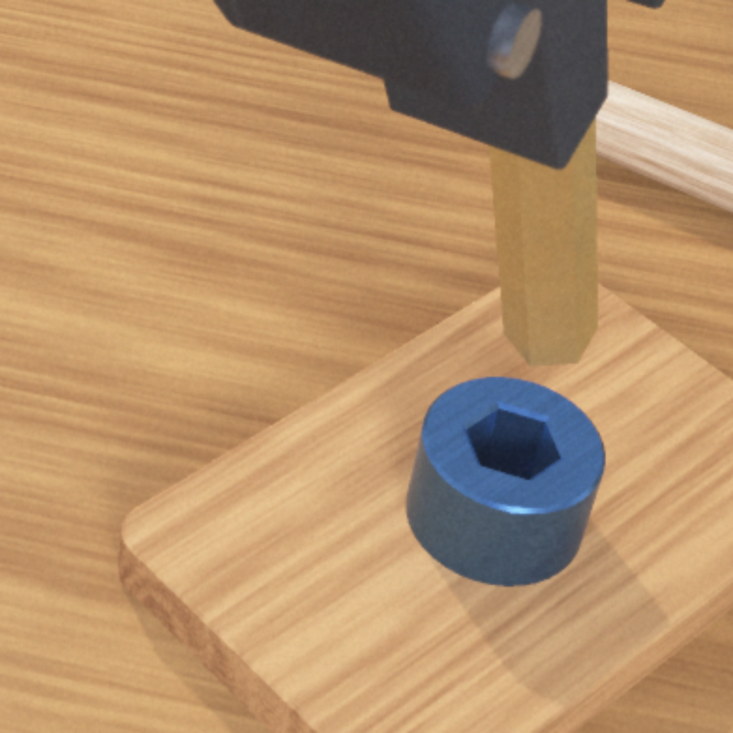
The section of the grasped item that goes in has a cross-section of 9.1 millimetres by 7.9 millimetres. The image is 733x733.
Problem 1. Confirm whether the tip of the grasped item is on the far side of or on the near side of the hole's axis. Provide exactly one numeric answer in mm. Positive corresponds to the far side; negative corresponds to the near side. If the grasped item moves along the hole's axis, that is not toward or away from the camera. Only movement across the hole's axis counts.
1
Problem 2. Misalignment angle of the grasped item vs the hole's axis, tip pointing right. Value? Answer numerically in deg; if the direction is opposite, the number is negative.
9
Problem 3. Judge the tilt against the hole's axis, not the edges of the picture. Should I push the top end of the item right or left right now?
Right
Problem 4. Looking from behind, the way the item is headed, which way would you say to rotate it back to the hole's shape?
Clockwise.
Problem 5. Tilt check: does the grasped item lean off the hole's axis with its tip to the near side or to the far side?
far side
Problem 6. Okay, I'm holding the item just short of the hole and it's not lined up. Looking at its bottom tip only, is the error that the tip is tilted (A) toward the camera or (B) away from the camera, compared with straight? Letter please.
B
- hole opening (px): x=514, y=440
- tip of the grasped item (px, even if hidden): x=550, y=333
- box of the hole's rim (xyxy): [468, 406, 560, 475]
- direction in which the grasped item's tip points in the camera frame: [0.20, 0.58, 0.79]
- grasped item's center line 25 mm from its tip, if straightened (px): x=604, y=138
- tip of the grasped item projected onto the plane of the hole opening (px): x=521, y=438
